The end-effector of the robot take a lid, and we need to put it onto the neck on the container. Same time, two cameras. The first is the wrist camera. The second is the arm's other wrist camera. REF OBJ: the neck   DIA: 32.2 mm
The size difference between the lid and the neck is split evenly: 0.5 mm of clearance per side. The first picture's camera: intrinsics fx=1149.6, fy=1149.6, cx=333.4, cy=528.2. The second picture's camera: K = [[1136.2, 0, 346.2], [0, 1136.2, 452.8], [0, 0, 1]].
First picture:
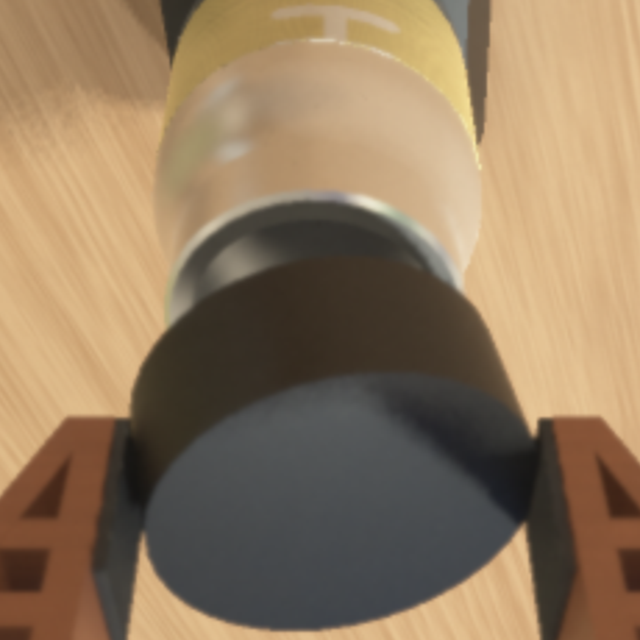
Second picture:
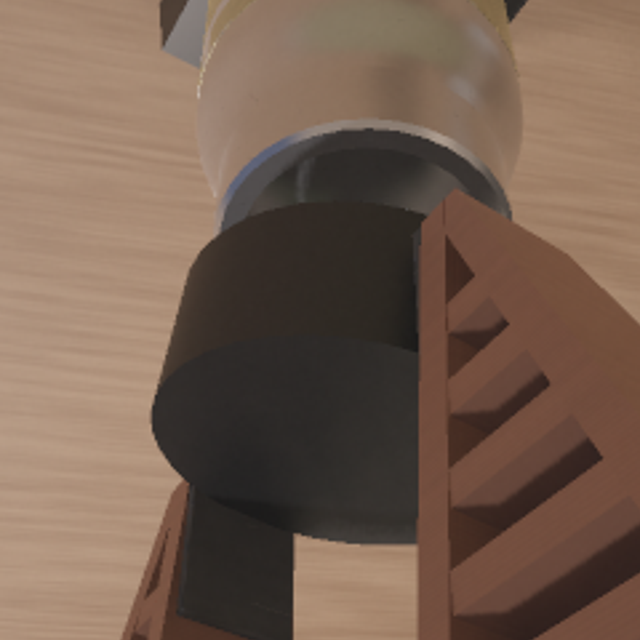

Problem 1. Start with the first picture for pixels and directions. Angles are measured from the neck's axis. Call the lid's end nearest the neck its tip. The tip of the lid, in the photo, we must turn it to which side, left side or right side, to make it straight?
right
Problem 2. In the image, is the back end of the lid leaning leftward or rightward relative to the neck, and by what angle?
Rightward, 11°
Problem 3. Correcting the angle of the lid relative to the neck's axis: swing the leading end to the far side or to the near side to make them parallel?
far side
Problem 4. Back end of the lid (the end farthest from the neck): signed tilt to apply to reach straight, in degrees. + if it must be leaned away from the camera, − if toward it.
-2°
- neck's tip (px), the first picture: [315, 325]
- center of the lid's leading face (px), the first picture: [315, 402]
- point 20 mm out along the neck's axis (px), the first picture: [313, 462]
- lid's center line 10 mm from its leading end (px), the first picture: [335, 478]
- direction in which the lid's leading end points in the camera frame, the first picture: [-0.19, -0.78, 0.60]
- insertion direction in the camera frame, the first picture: [0.00, -0.76, 0.65]
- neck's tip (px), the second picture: [363, 250]
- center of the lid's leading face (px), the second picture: [364, 329]
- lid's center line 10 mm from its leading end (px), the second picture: [351, 411]
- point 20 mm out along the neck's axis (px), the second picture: [368, 389]
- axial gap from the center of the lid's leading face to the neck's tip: 12 mm
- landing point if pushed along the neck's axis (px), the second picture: [362, 251]
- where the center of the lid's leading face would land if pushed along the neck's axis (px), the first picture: [316, 326]
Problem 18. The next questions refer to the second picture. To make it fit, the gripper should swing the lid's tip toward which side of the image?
Left
